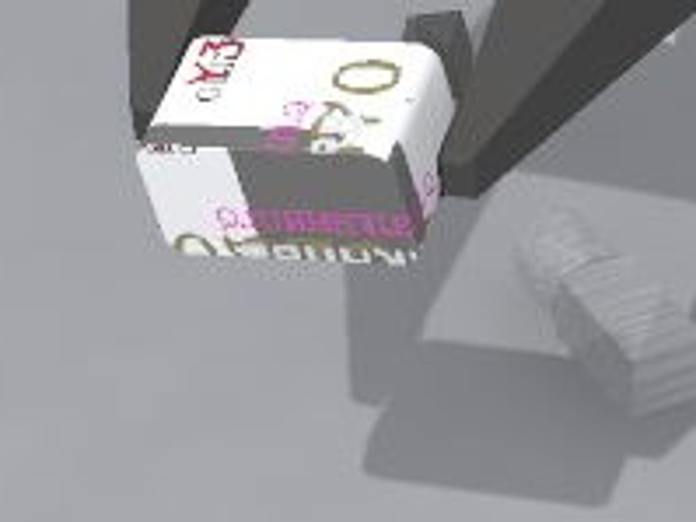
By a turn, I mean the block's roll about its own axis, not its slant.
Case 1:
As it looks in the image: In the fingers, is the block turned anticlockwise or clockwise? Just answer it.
Anticlockwise
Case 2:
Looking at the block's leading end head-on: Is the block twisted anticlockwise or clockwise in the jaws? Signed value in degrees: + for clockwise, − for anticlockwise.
-10
